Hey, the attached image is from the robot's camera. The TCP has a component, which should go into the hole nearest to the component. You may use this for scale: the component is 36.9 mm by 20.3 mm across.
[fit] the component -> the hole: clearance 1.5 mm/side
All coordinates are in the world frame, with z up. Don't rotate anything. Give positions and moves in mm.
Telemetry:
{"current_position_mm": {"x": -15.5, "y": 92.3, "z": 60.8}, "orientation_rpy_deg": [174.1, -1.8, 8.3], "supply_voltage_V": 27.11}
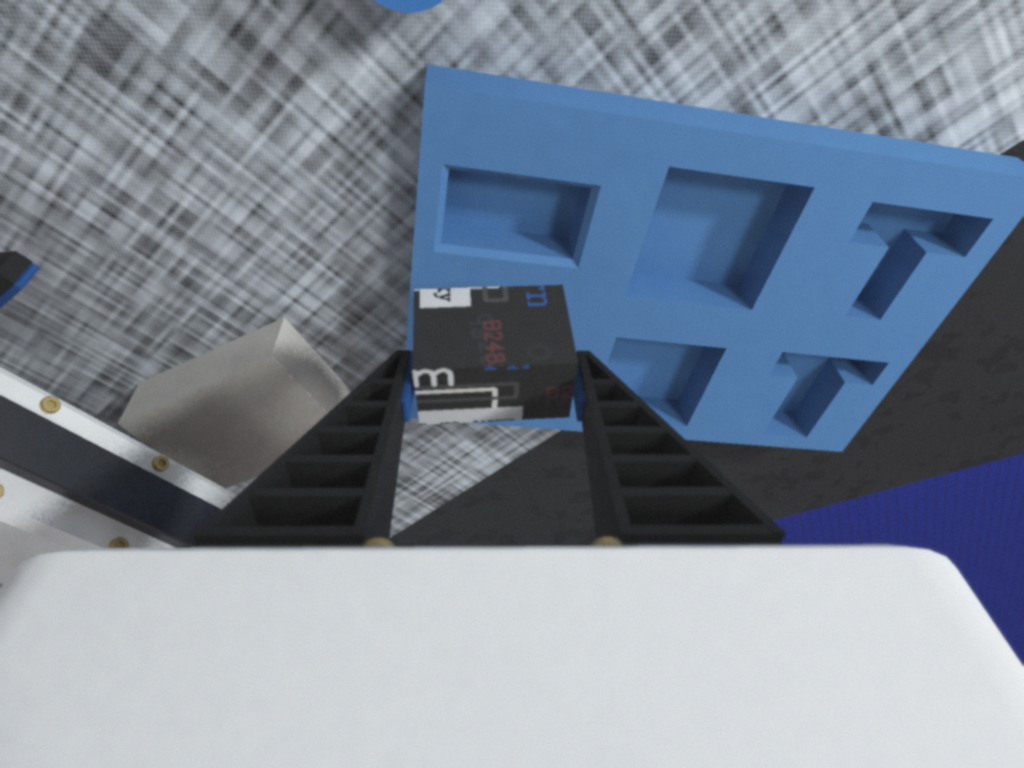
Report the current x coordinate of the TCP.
-15.5 mm

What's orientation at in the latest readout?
[174.1, -1.8, 8.3]
